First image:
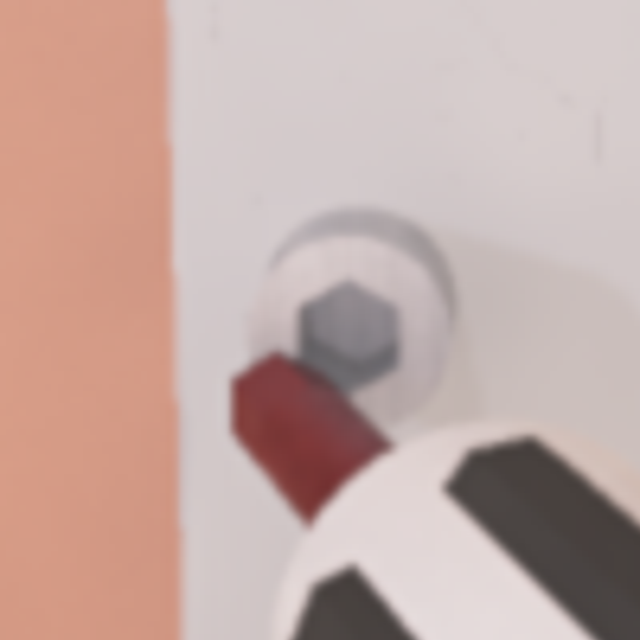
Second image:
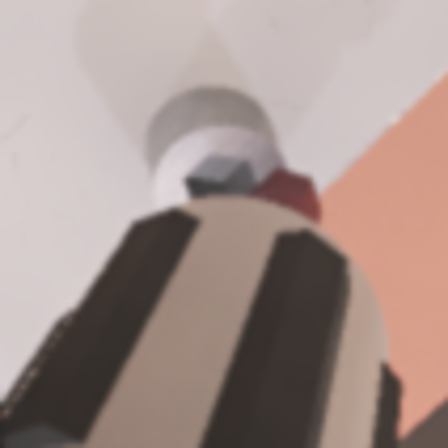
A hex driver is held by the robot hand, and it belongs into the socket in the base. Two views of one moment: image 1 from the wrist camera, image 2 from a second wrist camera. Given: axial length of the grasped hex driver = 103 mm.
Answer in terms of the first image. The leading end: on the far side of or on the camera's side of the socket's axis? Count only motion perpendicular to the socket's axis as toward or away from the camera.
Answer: far side

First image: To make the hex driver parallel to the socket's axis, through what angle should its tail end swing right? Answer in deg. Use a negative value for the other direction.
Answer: -19

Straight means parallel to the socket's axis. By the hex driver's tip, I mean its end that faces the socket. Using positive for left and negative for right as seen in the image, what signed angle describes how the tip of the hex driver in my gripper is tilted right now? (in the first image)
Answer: 19°

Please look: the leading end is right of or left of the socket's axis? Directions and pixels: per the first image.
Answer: left

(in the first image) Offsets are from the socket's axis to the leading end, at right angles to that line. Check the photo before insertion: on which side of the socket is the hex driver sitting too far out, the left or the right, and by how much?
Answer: The left, 3.3 mm
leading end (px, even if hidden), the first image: (274, 400)
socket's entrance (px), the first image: (348, 337)
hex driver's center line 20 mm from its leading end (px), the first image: (354, 490)
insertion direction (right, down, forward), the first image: [0.05, -0.12, 0.99]
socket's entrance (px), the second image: (222, 187)
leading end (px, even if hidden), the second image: (286, 200)
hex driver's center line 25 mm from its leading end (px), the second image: (261, 268)
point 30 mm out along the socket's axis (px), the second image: (268, 349)
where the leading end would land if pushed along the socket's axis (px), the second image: (283, 190)
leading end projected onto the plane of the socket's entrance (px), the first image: (277, 392)

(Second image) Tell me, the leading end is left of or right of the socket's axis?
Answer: right

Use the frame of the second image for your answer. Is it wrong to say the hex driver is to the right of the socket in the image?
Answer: No
